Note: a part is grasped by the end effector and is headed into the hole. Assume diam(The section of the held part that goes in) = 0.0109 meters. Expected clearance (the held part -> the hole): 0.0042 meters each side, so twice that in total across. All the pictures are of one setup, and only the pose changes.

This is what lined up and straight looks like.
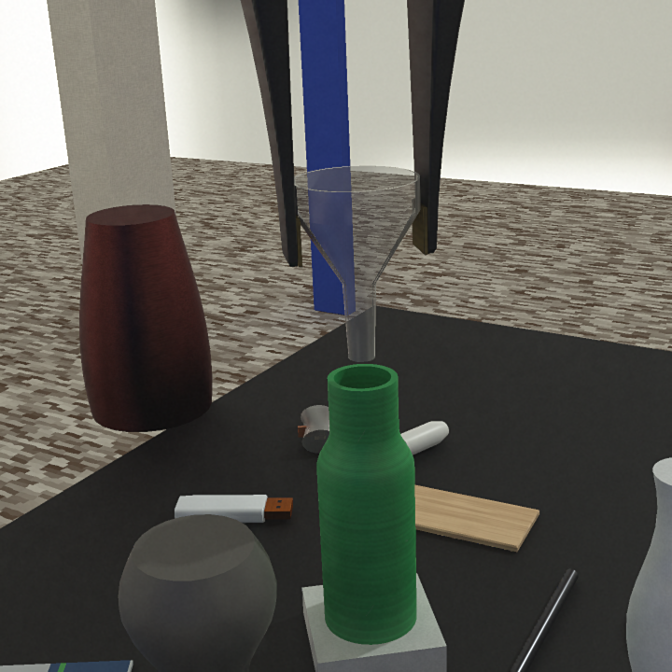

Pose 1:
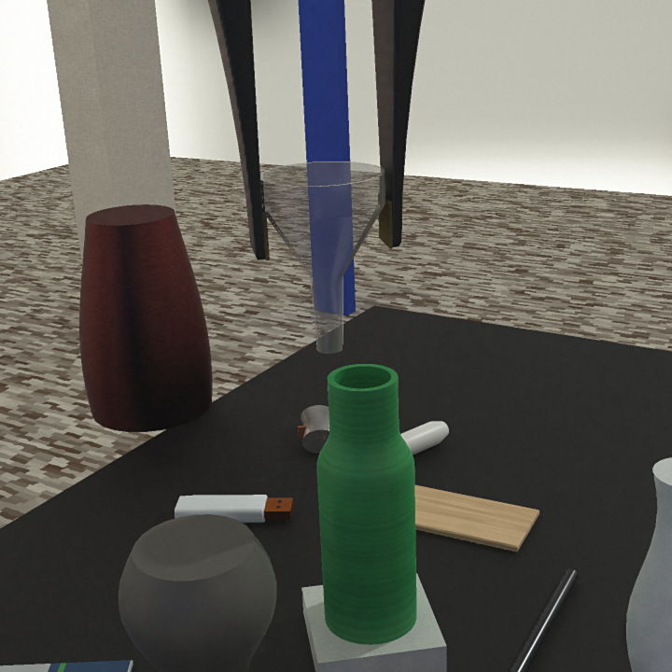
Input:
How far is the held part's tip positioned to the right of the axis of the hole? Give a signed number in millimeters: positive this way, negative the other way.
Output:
-10.6
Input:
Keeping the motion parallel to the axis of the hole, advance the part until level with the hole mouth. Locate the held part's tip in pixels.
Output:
(330, 370)
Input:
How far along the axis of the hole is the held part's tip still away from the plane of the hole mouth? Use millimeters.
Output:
7.8 mm

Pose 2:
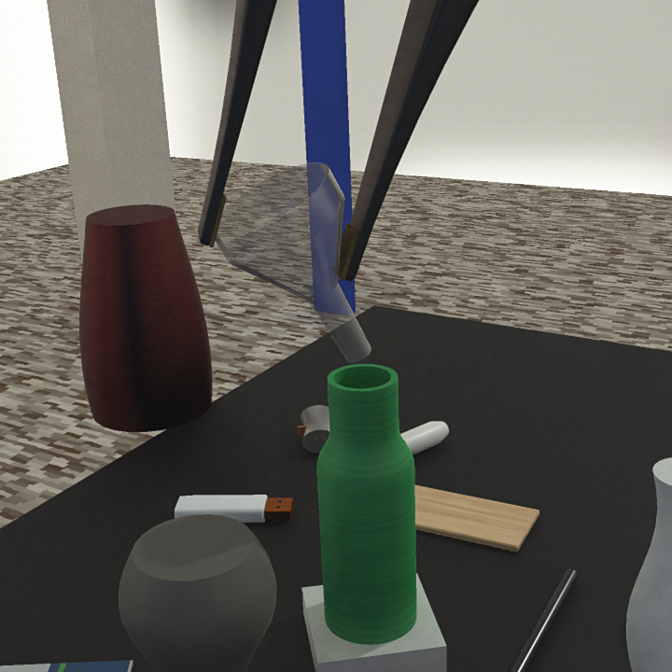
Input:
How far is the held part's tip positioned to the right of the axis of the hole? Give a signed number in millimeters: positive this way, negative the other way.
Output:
-0.8
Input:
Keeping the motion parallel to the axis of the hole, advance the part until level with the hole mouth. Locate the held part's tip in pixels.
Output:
(360, 386)
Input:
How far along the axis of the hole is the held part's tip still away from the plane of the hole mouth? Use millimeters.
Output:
11.4 mm

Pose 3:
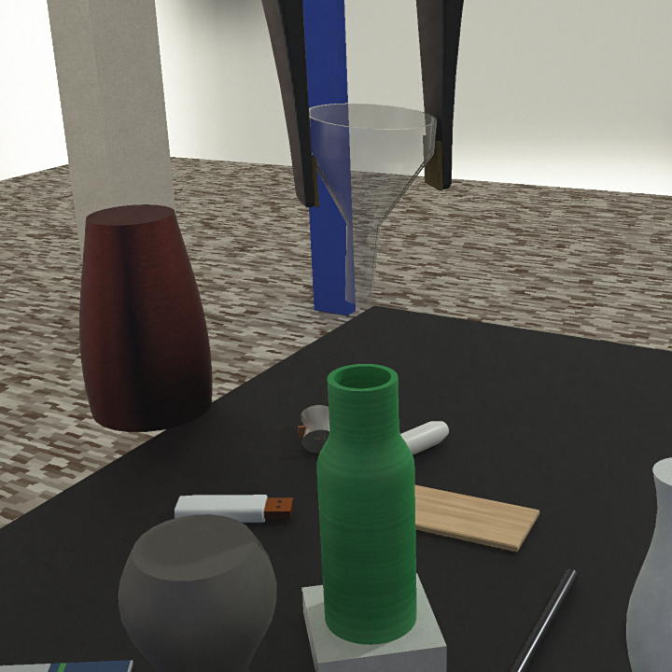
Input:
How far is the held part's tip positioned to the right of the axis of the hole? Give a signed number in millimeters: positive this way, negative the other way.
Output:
-0.4
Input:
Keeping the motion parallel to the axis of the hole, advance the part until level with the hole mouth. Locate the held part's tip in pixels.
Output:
(361, 374)
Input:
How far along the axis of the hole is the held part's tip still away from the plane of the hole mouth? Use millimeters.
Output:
26.6 mm

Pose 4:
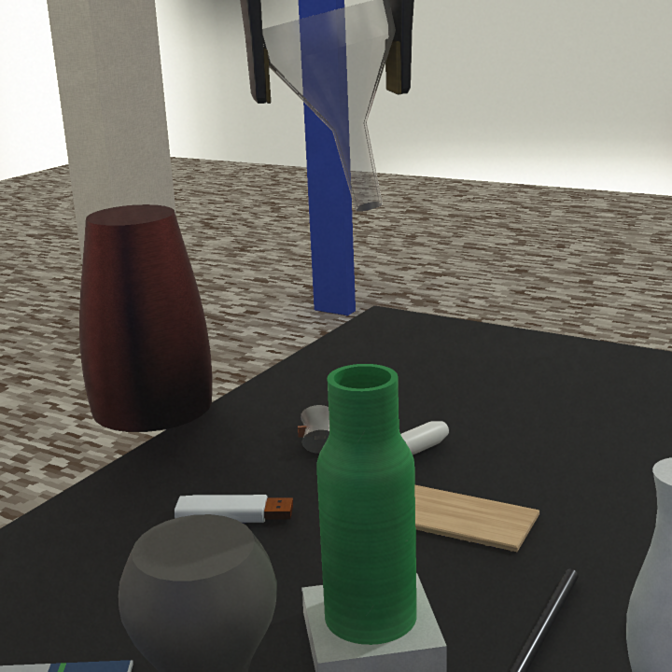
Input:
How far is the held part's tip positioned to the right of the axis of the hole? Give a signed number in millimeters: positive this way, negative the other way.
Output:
3.9
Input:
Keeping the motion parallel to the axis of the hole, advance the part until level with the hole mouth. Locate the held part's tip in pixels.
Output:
(374, 375)
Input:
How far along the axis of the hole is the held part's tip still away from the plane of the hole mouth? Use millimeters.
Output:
57.7 mm

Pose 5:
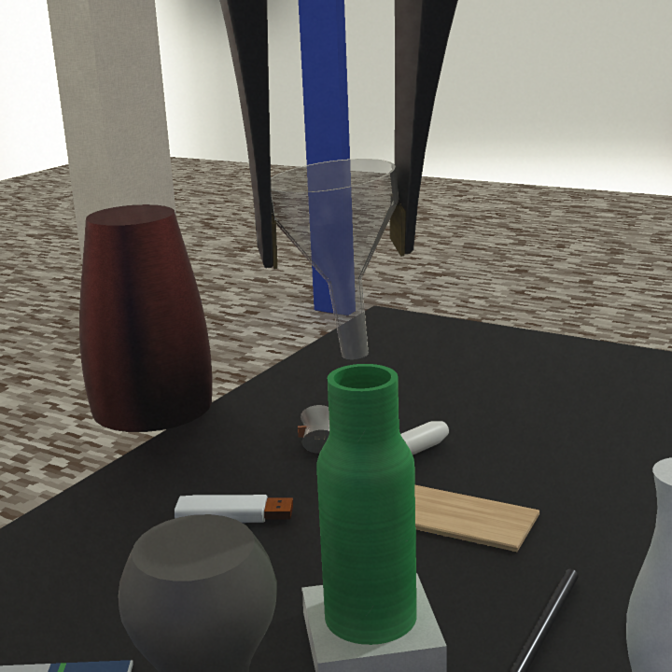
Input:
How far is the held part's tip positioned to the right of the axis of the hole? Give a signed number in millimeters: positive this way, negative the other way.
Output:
-2.1
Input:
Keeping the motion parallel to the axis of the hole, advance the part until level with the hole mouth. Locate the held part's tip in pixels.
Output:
(356, 382)
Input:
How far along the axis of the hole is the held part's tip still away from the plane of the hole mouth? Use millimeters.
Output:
10.0 mm

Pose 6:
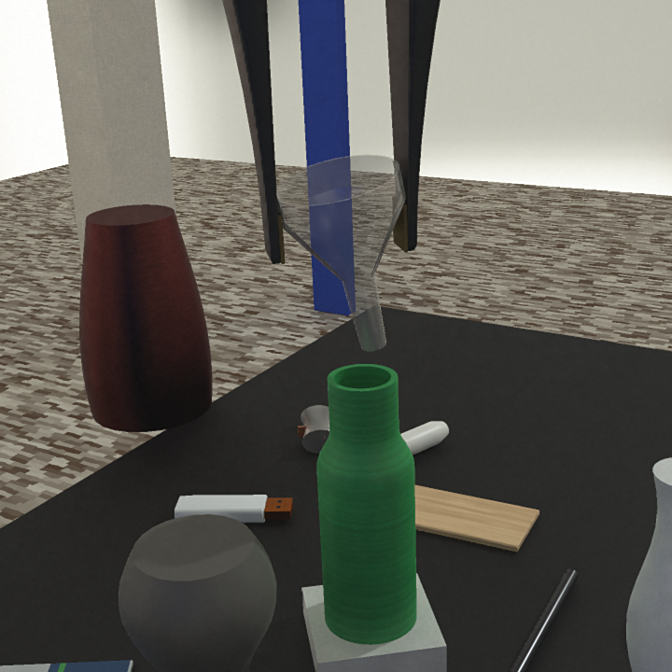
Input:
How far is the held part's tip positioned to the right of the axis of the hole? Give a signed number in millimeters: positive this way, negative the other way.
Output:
4.1
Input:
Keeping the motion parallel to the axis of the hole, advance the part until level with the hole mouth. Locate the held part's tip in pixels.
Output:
(374, 369)
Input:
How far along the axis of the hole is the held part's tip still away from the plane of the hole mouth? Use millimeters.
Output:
9.0 mm

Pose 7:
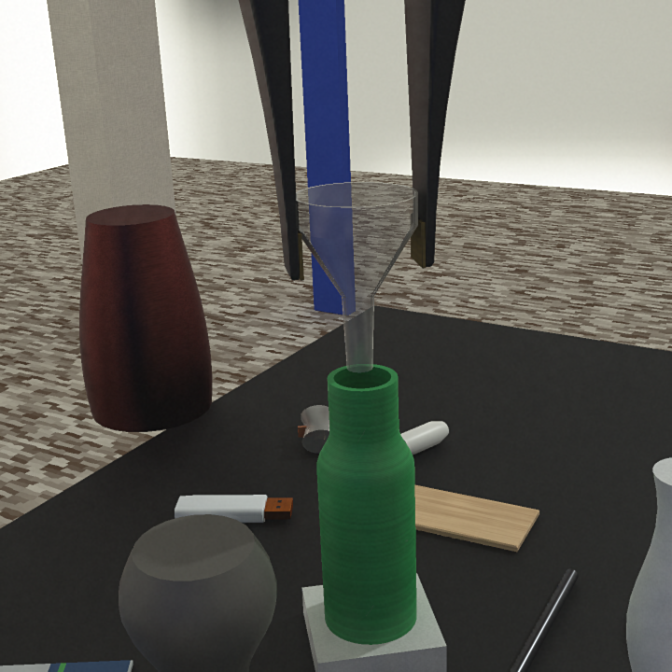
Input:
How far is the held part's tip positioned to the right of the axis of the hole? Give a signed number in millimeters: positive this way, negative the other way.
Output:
-0.8
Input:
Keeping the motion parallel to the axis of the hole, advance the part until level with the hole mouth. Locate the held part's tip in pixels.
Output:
(359, 369)
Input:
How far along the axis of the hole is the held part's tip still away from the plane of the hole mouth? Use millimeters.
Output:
0.5 mm
